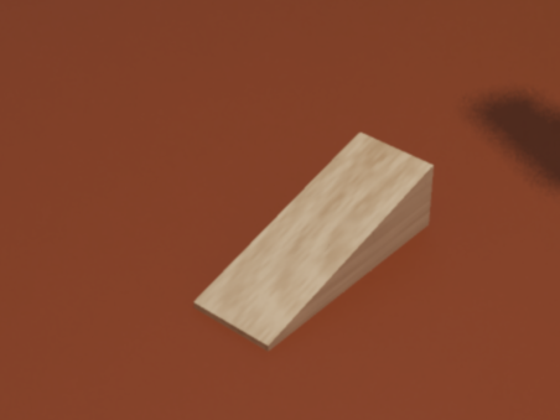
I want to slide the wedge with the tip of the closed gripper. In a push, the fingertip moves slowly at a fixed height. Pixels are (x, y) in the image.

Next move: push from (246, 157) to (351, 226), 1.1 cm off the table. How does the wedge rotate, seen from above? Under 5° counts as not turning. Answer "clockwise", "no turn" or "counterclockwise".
clockwise
